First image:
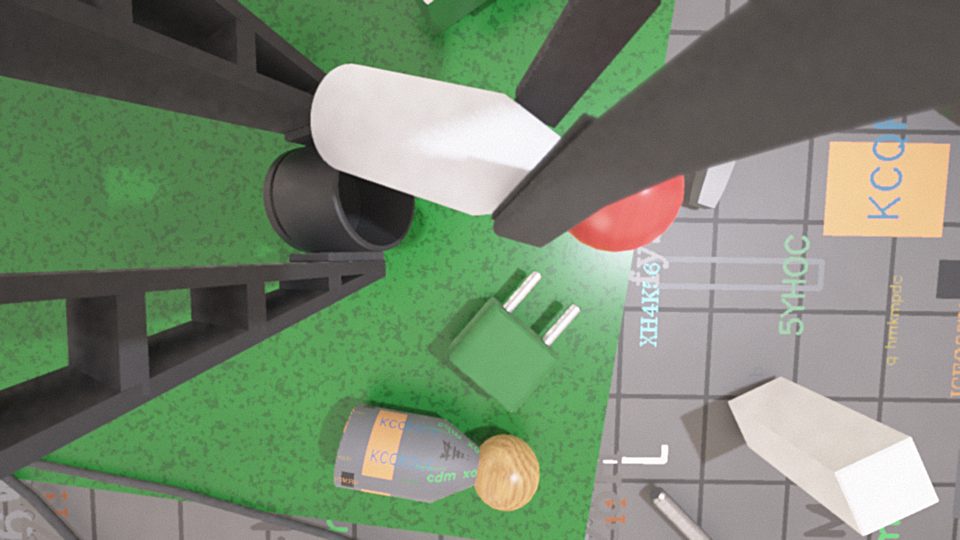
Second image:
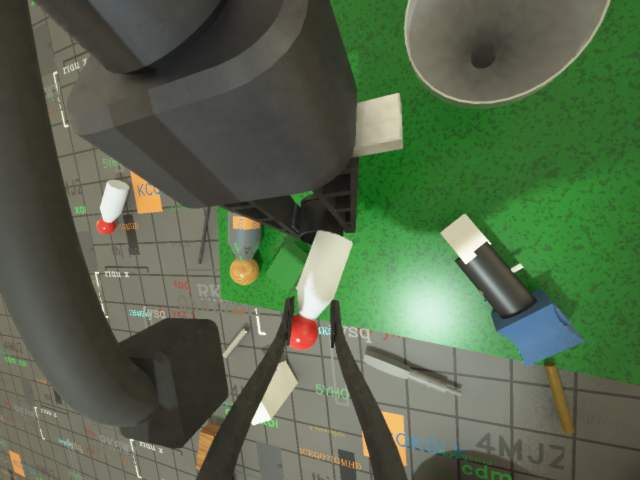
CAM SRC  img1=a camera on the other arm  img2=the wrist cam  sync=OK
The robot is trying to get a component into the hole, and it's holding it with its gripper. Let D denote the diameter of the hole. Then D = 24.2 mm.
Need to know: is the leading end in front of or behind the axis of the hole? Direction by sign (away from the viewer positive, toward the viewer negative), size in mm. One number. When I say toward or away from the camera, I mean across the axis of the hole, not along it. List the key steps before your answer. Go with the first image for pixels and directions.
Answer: The first image: leading end at (351, 119), hole at (379, 193)
The second image: leading end at (335, 236), hole at (320, 239)
Let g be the gap along the axis, d the offset away from the first image's camera, and s the offset downward in the first image
s ≈ -15.7 mm
In the first image it looks -3.1 mm out along the axis: 0.75 g + 0.66 d + 0.07 s = -3.1
In the second image it looks 7.7 mm across the axis (right is positive): 0.64 d - 0.77 s = 7.7
Solving: g = 3.4 mm, d = -6.9 mm
=> -6.9
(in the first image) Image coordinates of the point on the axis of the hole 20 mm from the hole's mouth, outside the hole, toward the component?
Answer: (453, 183)
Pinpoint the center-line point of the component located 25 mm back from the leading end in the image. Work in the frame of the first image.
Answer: (457, 148)
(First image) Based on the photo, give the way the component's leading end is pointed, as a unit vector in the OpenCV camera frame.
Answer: [-0.86, -0.33, 0.38]
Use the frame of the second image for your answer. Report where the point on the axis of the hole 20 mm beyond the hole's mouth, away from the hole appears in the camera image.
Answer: (319, 272)
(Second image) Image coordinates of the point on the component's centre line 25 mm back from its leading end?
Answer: (319, 280)
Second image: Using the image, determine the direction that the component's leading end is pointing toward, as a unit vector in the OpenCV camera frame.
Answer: [0.34, -0.93, 0.12]
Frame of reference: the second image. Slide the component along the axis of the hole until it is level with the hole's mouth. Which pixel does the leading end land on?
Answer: (335, 230)
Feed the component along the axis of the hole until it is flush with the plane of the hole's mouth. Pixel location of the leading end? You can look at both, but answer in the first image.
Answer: (338, 123)
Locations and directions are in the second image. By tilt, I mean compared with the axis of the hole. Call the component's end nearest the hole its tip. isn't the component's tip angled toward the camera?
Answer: yes
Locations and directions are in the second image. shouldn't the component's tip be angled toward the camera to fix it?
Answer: no
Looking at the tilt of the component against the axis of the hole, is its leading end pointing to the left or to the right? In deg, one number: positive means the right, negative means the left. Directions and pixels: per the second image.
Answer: 18
